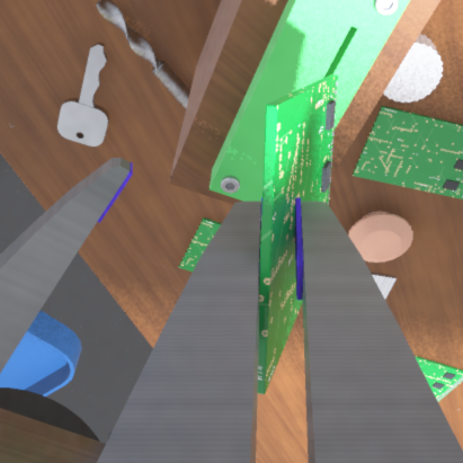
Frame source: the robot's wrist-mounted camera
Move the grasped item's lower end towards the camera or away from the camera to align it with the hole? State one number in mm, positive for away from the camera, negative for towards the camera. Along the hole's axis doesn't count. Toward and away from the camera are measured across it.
-1.8
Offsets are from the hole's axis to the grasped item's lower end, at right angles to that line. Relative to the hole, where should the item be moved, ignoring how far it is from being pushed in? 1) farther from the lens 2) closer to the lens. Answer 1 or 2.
2
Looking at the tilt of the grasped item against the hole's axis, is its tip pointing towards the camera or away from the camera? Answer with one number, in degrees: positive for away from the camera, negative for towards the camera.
+25
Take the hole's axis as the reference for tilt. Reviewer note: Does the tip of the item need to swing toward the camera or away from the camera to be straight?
The tip needs to swing 25° toward the camera.
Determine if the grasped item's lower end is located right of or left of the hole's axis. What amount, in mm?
0.6 mm right
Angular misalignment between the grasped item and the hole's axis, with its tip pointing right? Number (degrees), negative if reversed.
+9
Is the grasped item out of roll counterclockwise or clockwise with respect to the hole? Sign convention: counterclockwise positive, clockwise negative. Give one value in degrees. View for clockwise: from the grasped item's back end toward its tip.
+24
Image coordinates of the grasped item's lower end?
(328, 163)
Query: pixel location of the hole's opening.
(318, 93)
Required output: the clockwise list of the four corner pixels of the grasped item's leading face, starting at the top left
(331, 75), (338, 76), (326, 244), (320, 244)
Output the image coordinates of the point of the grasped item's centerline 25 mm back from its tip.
(312, 187)
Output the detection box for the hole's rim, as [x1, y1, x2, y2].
[284, 25, 357, 152]
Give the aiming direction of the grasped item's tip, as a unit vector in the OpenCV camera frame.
[0.21, -0.26, 0.94]
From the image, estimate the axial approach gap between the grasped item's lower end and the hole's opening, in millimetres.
32.6
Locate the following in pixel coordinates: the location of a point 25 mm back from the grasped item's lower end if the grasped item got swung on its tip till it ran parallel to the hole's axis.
(336, 230)
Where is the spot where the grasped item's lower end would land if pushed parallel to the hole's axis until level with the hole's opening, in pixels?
(321, 98)
